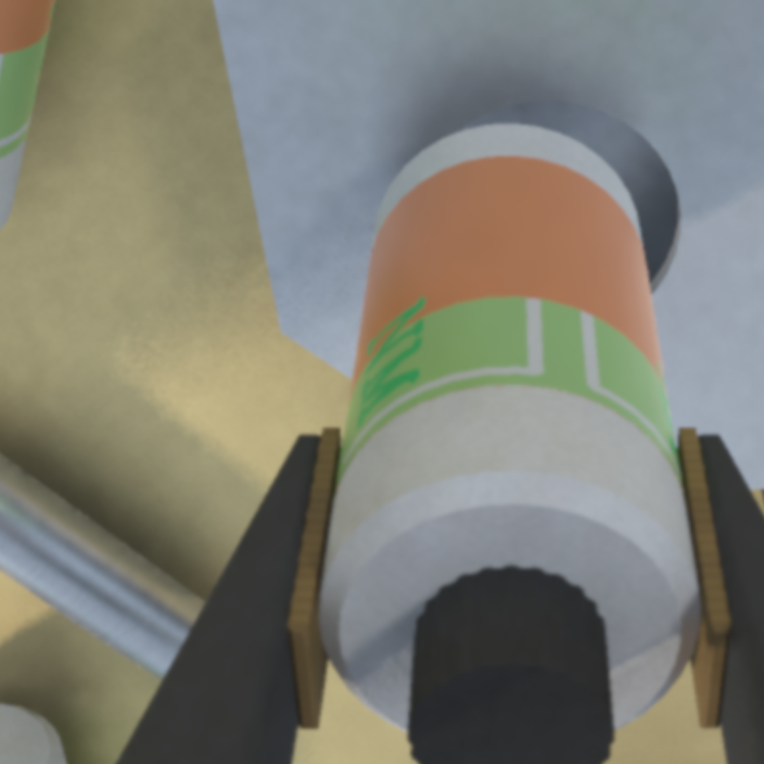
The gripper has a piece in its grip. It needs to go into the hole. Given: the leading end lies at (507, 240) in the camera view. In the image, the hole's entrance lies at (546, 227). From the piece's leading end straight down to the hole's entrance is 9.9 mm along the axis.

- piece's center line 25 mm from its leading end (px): (508, 341)
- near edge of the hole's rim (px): (544, 101)
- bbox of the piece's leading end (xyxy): [391, 132, 623, 339]
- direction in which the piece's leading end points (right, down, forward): [-0.01, -0.57, 0.82]
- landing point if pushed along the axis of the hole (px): (507, 206)
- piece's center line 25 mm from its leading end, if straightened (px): (507, 341)
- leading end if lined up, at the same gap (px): (547, 262)
